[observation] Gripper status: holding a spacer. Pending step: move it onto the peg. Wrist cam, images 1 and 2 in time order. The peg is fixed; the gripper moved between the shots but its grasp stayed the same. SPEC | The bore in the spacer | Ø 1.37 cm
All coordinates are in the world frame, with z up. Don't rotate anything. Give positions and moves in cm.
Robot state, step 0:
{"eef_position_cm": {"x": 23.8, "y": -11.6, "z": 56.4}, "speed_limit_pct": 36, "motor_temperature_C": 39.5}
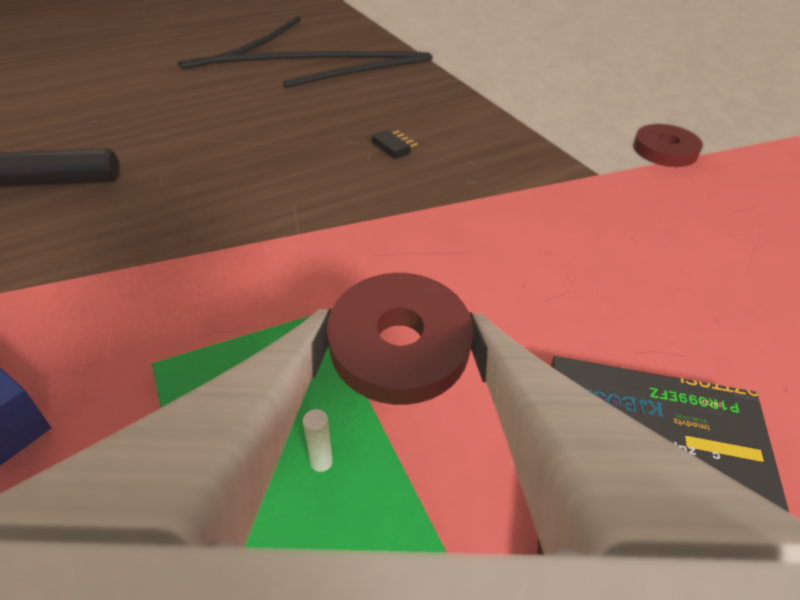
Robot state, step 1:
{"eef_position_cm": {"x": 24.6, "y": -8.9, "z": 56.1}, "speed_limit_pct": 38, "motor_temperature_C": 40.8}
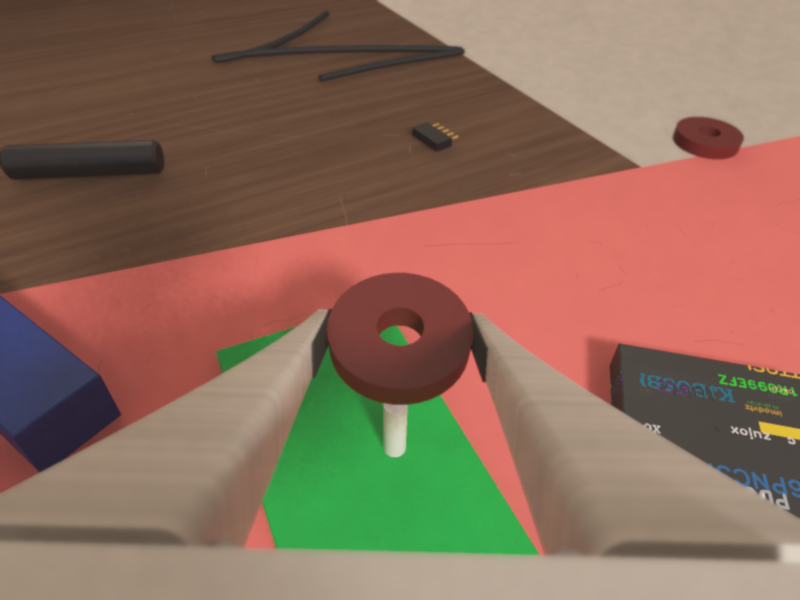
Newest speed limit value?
38%

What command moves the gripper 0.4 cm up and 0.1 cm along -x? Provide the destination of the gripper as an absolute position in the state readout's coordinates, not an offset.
{"x": 24.5, "y": -8.9, "z": 56.5}

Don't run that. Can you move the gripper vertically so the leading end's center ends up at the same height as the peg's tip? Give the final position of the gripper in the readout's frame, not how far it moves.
{"x": 24.6, "y": -8.9, "z": 53.0}
